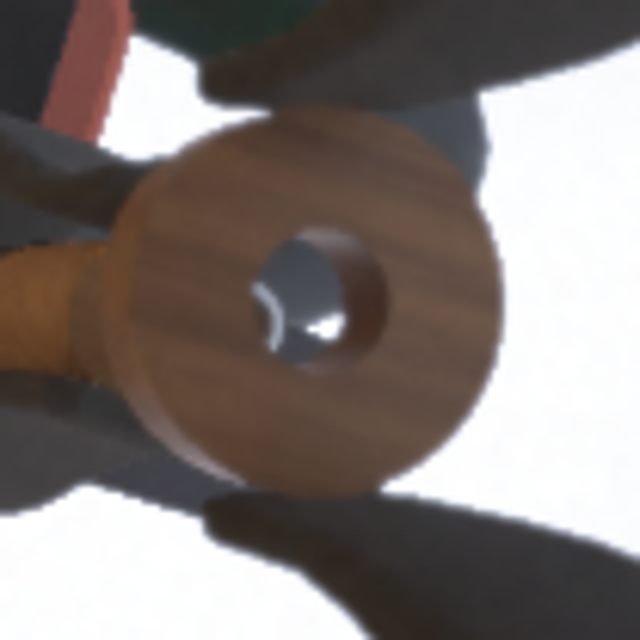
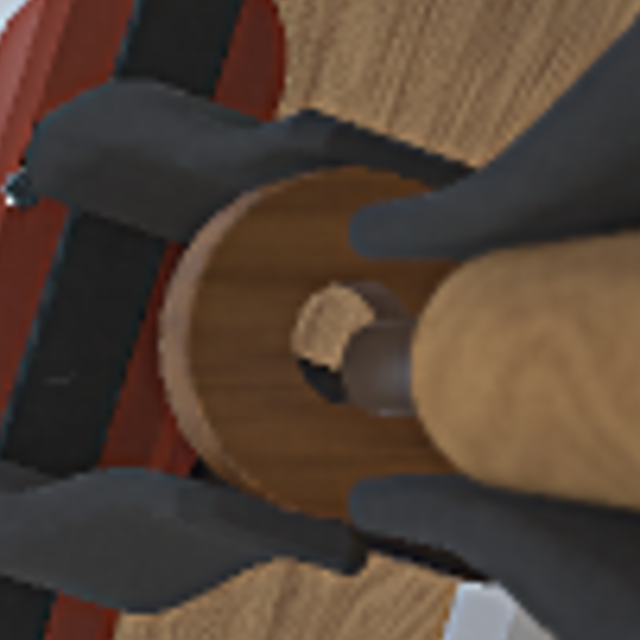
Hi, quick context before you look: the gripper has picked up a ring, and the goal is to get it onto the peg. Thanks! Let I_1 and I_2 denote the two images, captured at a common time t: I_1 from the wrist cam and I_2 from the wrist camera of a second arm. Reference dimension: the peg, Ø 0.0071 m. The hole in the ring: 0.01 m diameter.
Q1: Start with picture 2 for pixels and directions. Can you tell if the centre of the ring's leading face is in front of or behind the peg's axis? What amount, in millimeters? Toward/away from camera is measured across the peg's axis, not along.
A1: Behind, 0.3 mm
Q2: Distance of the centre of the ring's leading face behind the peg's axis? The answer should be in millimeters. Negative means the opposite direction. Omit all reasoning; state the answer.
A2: +0.3
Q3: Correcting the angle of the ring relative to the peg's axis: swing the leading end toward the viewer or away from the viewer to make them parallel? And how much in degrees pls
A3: 0 degrees
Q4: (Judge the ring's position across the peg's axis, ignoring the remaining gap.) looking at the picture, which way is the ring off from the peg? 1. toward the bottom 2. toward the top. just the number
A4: 2
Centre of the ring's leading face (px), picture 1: (278, 301)
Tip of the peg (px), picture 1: (244, 324)
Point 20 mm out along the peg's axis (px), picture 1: (350, 328)
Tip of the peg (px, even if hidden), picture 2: (380, 367)
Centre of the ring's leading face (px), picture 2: (355, 343)
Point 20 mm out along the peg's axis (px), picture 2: (298, 366)
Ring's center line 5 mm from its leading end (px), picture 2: (335, 344)
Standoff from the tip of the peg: 6.4 mm
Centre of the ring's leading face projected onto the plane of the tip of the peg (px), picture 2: (384, 343)
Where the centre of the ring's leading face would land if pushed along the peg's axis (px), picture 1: (247, 300)
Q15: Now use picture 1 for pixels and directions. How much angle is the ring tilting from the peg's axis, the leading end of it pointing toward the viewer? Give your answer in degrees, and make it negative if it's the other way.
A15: 0
